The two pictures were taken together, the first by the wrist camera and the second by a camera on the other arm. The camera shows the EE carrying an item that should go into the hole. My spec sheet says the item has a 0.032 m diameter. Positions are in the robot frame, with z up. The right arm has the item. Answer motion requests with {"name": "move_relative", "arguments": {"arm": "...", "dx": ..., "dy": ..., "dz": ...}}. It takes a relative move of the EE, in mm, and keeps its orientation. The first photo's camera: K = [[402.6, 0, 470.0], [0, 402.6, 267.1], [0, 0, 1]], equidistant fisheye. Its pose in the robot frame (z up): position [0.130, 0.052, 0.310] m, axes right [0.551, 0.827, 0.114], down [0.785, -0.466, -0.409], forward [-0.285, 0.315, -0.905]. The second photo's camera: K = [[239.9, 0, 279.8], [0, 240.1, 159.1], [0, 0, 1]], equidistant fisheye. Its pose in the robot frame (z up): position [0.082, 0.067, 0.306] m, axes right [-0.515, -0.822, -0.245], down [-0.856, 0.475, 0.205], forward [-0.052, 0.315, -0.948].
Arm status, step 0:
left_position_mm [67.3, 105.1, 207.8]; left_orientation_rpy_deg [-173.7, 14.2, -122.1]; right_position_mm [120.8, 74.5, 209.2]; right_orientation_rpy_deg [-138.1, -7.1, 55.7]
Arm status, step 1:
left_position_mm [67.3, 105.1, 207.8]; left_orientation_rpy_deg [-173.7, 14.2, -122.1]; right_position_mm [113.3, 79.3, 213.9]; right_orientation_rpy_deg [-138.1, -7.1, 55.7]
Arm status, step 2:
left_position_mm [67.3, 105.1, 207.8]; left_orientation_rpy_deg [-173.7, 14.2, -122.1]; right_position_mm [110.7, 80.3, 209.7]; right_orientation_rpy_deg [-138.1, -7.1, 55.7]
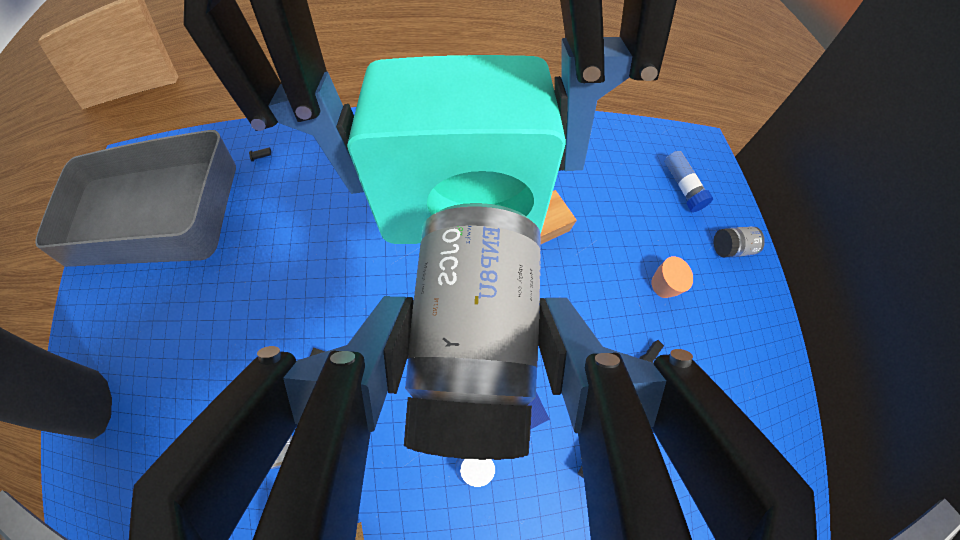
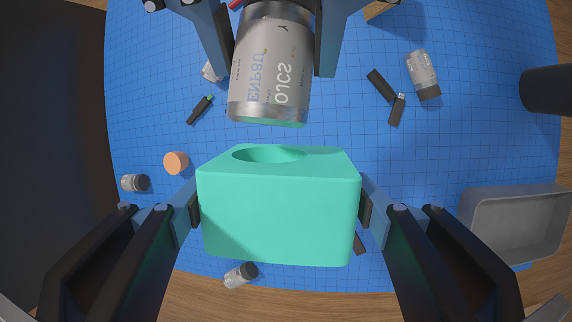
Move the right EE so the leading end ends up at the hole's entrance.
{"name": "move_relative", "arguments": {"arm": "right", "dx": -10.5, "dy": 8.3, "dz": -9.1}}
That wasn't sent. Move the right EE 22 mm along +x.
{"name": "move_relative", "arguments": {"arm": "right", "dx": 22.0, "dy": 0.0, "dz": 0.0}}
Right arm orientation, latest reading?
[-138.1, -7.1, 55.7]
